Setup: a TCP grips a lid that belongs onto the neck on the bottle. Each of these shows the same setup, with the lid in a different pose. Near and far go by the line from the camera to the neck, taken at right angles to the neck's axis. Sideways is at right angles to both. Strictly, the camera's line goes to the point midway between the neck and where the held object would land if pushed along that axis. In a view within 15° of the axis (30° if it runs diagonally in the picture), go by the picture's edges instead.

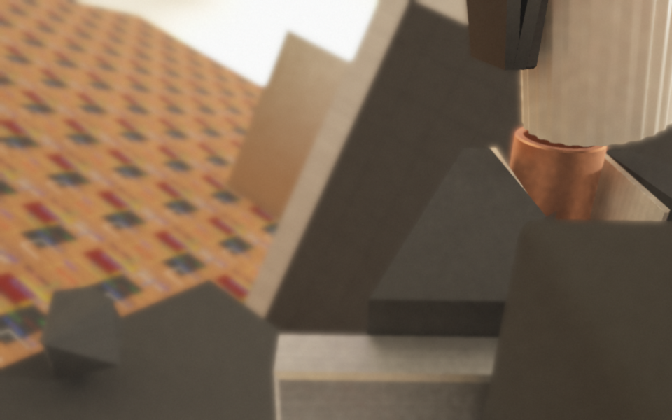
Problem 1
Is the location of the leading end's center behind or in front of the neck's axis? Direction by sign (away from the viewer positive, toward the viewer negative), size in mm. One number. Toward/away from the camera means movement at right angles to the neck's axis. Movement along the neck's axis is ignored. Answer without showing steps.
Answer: -0.7
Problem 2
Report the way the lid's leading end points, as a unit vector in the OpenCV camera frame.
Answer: [0.19, 0.85, 0.50]
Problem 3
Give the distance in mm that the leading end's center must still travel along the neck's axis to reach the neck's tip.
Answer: 4.2 mm

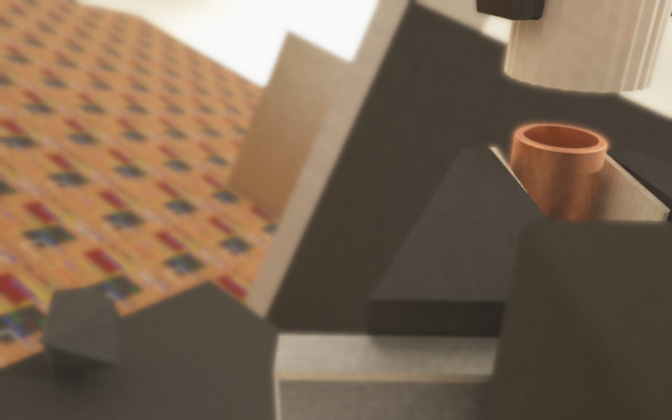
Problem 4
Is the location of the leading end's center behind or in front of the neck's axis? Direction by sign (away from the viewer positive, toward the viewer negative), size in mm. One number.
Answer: 0.4
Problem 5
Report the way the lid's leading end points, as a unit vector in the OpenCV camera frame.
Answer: [-0.01, 0.90, 0.44]
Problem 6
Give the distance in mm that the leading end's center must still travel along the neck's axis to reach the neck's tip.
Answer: 10.0 mm

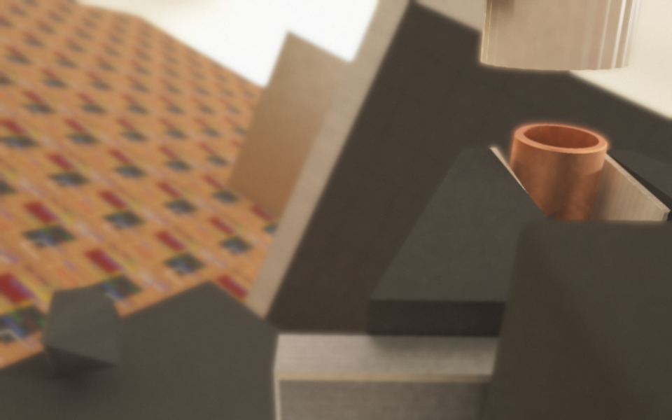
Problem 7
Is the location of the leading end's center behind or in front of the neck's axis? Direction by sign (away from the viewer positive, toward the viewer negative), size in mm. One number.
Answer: -2.2
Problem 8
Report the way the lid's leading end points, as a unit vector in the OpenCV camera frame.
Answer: [0.01, 0.93, 0.36]
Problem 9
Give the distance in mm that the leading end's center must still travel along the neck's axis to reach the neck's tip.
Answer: 12.3 mm

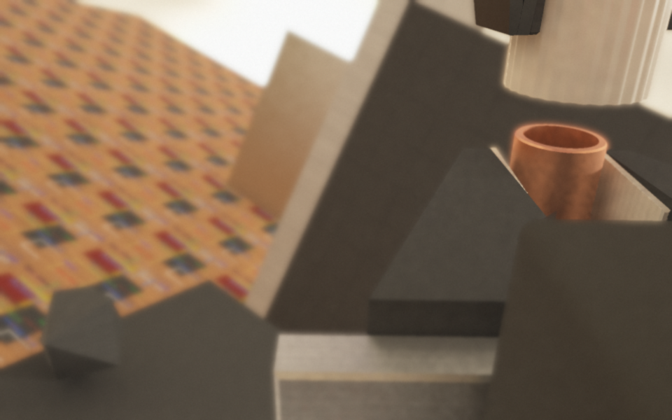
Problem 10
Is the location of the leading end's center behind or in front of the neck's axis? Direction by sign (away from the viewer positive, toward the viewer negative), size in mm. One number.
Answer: 0.5
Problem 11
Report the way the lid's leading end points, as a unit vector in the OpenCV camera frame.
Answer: [-0.01, 0.90, 0.43]
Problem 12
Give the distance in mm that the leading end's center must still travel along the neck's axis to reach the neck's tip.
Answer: 8.0 mm

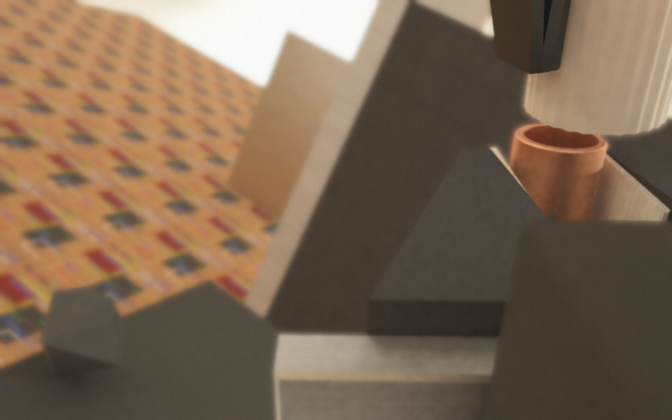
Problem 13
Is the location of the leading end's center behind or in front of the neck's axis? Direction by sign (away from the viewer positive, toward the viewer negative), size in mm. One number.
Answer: 4.0
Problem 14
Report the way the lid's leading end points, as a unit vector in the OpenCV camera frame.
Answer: [0.05, 0.85, 0.52]
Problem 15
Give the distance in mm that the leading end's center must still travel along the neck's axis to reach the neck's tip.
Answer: 4.2 mm

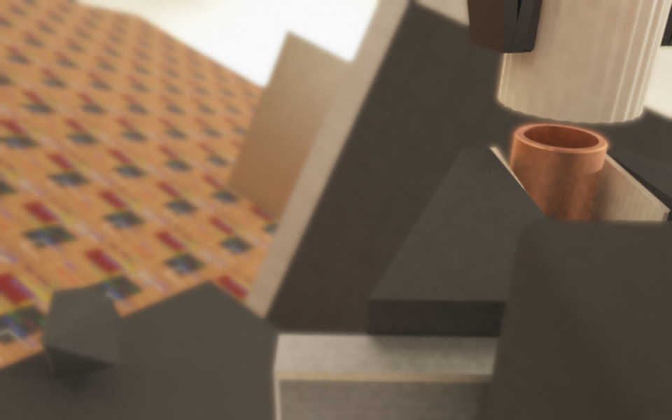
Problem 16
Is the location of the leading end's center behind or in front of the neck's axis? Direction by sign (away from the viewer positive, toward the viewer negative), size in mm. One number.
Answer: 0.0
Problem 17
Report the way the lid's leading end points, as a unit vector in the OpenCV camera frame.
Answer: [-0.01, 0.90, 0.44]
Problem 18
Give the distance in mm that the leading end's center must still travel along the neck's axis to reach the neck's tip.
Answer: 5.6 mm

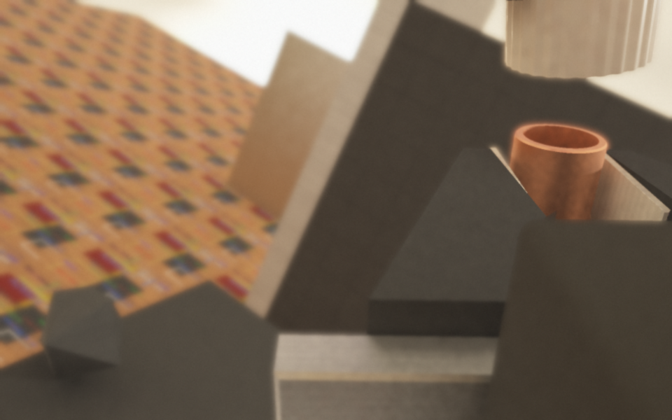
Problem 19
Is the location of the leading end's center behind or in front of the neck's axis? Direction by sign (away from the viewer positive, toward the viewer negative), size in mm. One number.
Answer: 1.9
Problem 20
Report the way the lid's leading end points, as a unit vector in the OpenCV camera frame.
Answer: [0.13, 0.86, 0.49]
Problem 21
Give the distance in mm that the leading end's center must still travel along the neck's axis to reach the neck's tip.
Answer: 12.6 mm

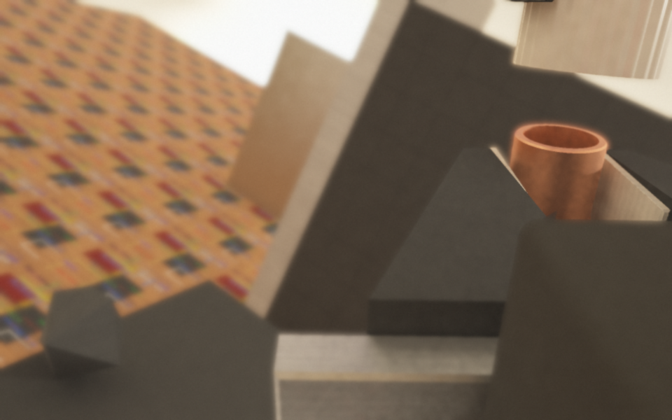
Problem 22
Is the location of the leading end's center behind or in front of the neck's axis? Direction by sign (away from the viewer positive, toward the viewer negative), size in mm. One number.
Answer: 1.5
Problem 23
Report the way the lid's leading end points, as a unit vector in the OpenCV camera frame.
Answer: [-0.09, 0.94, 0.33]
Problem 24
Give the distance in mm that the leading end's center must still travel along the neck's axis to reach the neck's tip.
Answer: 10.7 mm
